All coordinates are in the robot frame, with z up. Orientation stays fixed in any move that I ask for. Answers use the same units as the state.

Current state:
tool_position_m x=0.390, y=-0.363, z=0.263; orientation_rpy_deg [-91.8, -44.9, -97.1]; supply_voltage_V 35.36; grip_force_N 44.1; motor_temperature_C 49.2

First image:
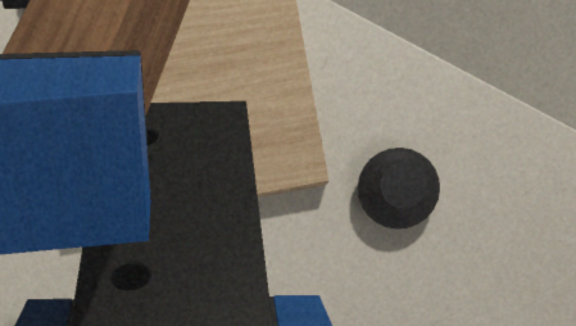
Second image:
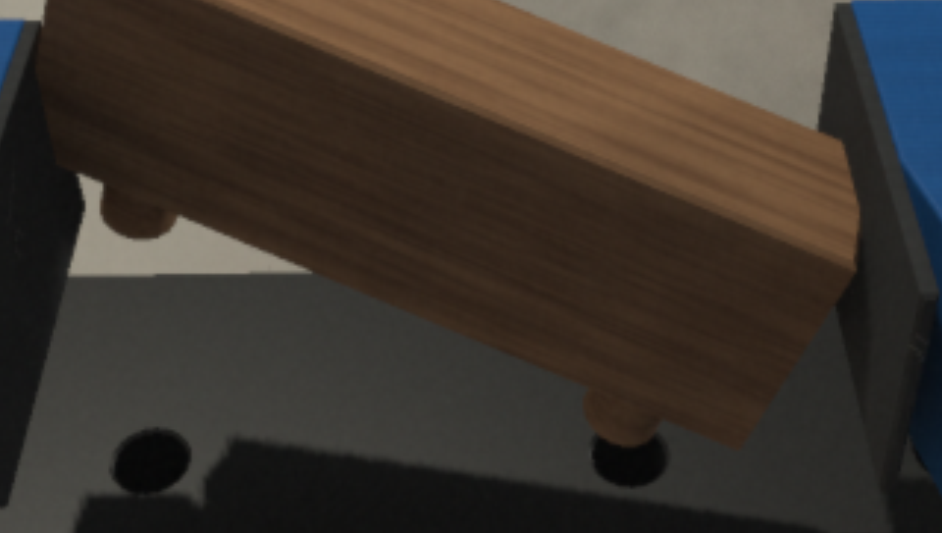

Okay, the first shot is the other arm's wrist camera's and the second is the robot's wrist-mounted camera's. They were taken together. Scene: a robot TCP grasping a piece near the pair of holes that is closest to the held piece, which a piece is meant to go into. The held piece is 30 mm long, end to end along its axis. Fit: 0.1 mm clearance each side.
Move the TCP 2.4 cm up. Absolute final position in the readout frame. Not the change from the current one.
x=0.390, y=-0.363, z=0.287
